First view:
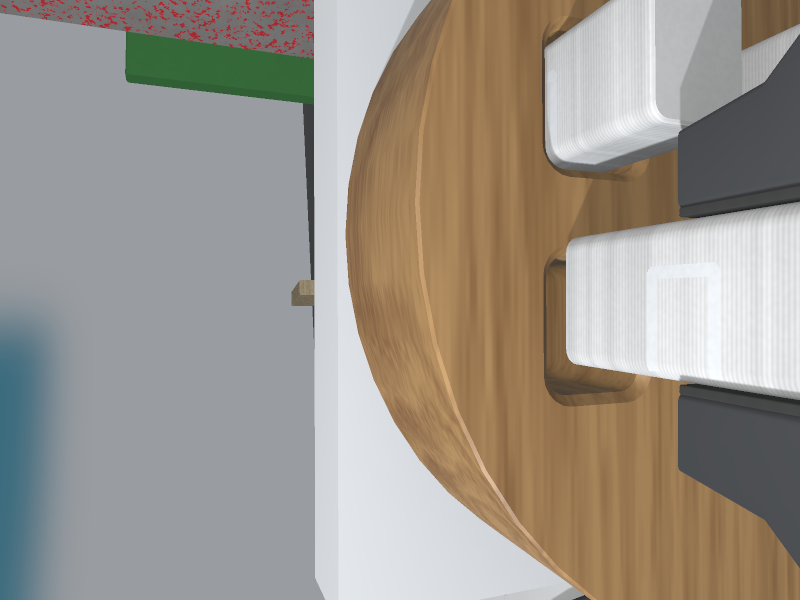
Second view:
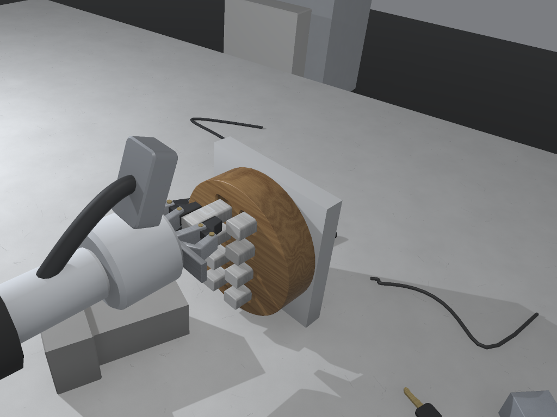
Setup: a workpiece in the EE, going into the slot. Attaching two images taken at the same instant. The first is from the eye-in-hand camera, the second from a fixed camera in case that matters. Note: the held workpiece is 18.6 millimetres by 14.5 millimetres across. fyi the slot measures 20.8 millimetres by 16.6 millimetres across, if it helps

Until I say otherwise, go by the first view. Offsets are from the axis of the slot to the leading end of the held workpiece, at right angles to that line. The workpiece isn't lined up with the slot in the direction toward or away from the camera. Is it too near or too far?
Too far
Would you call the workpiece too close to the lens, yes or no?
No
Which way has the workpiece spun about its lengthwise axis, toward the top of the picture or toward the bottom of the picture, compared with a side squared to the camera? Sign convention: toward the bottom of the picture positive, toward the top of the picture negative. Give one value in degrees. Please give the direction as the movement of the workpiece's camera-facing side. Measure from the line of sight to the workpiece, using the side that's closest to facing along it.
0.0
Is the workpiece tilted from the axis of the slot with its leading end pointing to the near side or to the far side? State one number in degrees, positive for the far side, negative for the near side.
-0.7
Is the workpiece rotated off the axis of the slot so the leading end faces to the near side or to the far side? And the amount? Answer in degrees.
near side, 0.7°
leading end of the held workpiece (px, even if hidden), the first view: (604, 300)
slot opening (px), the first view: (599, 325)
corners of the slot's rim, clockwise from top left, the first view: (551, 254), (643, 257), (644, 391), (552, 397)
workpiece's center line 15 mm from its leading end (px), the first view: (686, 300)
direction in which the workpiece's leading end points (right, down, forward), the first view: [-0.36, 0.00, 0.93]
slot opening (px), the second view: (223, 206)
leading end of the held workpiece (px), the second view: (225, 208)
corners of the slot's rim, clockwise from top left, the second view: (216, 194), (231, 203), (230, 218), (216, 208)
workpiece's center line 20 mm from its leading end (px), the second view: (209, 216)
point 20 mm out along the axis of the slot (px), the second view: (207, 214)
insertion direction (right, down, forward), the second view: [0.69, -0.37, 0.62]
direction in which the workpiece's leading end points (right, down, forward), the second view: [0.70, -0.38, 0.61]
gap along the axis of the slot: 0.3 mm
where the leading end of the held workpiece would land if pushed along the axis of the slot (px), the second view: (226, 208)
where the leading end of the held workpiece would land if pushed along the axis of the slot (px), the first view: (603, 300)
